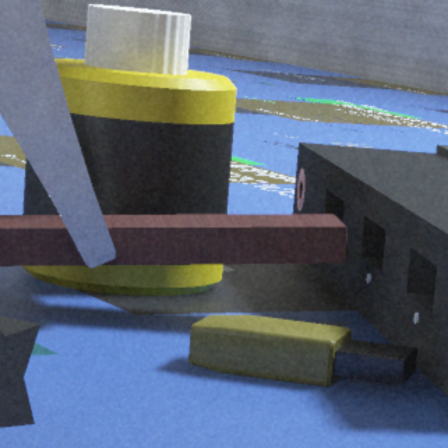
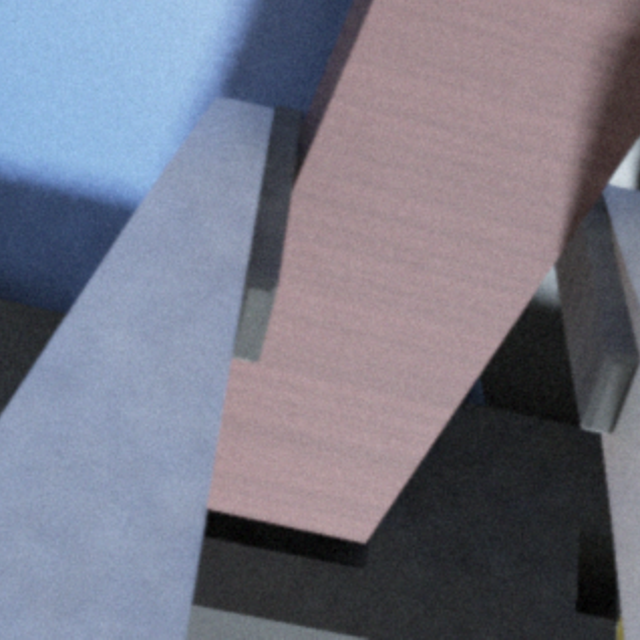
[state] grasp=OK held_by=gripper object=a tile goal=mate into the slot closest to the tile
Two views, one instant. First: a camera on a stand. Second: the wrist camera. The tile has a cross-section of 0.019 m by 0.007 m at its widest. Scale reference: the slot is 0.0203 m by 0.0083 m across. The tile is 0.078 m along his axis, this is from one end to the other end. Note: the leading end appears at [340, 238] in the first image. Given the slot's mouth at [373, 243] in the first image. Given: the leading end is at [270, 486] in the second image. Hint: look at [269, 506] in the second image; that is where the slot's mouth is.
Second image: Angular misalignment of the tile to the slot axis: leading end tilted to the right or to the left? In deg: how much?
Left, 2 degrees

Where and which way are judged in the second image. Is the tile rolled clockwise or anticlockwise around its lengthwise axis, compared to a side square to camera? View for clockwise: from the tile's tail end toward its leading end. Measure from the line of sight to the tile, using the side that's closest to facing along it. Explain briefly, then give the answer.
Across its leading end, its midline runs from [169, 463] to [368, 508]
Square to the camera, that would run from [180, 436] to [360, 536]
So it's rolled about 18° anticlockwise
Answer: Anticlockwise

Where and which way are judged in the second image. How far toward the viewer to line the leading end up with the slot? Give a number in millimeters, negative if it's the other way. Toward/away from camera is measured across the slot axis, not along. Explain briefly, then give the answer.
The second image: leading end at [270, 486], slot at [269, 506]
The first image: leading end at [340, 238], slot at [373, 243]
Let g be the gap along the axis, d the offset away from the second image's camera, and s the offset to the right in the second image
s ≈ -0.7 mm
In the second image it looks 1.6 mm out along the axis: 0.38 g + 0.93 d + 0.01 s = 1.6
In the first image it looks 6.3 mm out along the axis: 0.98 g + 0.08 d + 0.2 s = 6.3
Solving: g = 6.7 mm, d = -1.0 mm
Answer: -1.0

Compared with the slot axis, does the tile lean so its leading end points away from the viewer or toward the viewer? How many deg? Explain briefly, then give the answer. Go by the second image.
Leading end at [270, 486]
50 mm back along its center line: [440, 167]
If it were straight, that would be at [395, 206]
The difference has a component of 56.6 px away from the viewer
At about 12.16 px/mm, that's 56.6 / 12.16 = 4.7 mm
Its tail end leans asin(4.7 / 50) = 5° that way, so its leading end points toward the viewer
Answer: Toward, 5 degrees

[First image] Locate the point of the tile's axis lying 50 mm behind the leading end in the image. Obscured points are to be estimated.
[76, 239]

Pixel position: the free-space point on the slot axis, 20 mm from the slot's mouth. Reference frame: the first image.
[271, 236]

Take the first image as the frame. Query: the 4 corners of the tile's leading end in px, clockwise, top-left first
[334, 214], [347, 226], [347, 263], [334, 248]

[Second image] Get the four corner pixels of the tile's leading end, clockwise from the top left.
[177, 429], [372, 473], [364, 543], [161, 499]

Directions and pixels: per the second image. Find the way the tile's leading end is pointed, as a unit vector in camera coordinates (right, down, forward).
[-0.32, 0.65, 0.68]

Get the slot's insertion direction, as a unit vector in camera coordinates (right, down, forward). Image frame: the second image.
[-0.26, 0.61, 0.75]

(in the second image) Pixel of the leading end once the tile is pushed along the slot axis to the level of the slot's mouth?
[258, 512]

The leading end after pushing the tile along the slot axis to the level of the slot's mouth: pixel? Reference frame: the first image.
[374, 240]
